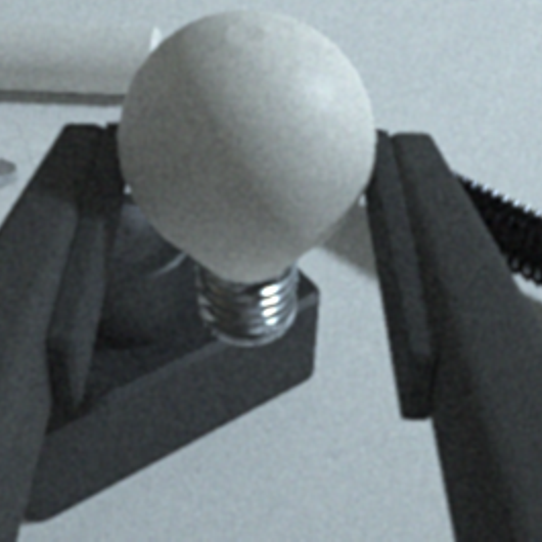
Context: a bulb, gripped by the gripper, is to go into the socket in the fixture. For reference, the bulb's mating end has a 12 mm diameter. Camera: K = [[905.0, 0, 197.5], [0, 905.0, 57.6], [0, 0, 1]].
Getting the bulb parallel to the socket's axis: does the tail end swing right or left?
right
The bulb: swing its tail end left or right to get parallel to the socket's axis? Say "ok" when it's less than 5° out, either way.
ok
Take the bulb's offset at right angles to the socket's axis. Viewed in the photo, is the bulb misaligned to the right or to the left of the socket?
Right
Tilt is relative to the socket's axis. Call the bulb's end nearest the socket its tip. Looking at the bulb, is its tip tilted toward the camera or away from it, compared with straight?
away
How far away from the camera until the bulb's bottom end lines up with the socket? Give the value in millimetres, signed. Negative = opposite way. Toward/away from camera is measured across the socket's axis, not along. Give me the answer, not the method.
+18.2
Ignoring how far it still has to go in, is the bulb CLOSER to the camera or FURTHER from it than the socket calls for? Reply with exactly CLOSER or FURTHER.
CLOSER
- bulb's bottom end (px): [247, 305]
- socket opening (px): [121, 233]
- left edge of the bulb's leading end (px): [199, 308]
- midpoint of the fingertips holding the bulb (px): [245, 151]
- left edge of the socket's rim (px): [75, 234]
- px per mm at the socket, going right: 7.2
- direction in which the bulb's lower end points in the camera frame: [0.04, 0.80, 0.60]
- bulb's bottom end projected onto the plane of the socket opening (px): [246, 326]
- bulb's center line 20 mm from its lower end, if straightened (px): [251, 167]
